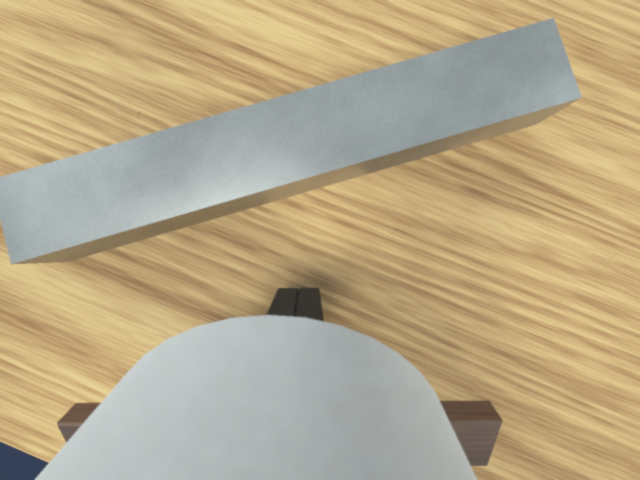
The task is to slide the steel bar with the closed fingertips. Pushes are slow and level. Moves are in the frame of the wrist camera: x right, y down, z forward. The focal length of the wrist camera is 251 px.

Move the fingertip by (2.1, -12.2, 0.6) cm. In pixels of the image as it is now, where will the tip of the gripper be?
(342, 56)

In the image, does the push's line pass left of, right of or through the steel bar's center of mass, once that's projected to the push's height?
Right of it

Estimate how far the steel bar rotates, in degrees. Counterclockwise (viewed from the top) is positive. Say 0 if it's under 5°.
20

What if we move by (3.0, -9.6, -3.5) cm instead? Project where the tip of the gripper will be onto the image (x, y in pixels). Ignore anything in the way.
(380, 45)

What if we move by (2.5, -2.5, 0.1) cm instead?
(352, 253)

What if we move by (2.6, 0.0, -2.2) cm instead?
(363, 324)

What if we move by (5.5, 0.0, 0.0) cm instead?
(417, 308)
